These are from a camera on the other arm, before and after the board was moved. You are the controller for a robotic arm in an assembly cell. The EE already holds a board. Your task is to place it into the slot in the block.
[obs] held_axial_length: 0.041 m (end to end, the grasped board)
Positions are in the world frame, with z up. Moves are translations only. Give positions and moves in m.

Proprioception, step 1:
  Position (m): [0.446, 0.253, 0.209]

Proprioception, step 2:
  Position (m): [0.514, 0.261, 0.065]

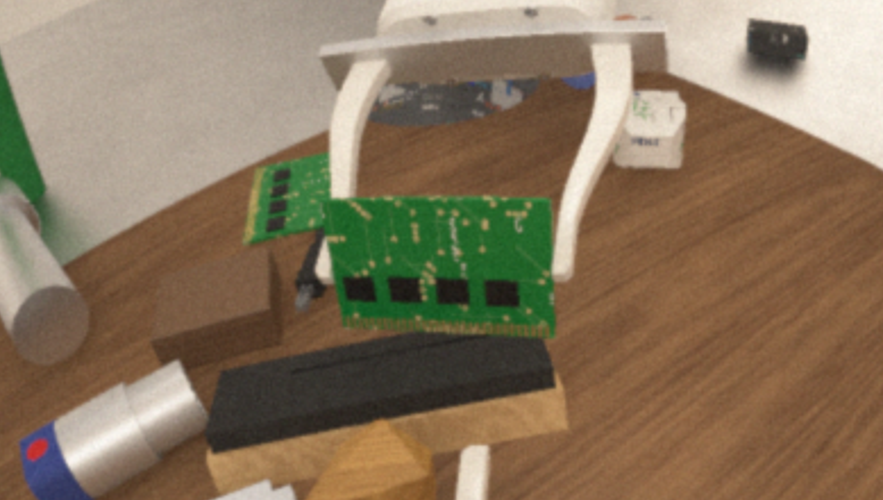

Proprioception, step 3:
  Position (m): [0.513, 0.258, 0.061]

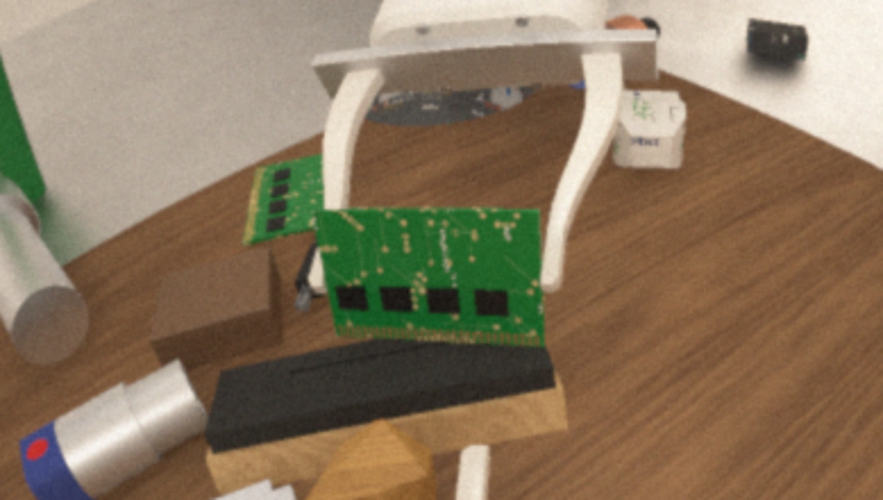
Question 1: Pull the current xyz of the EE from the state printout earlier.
[0.513, 0.258, 0.061]

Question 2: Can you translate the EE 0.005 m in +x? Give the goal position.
[0.518, 0.258, 0.061]
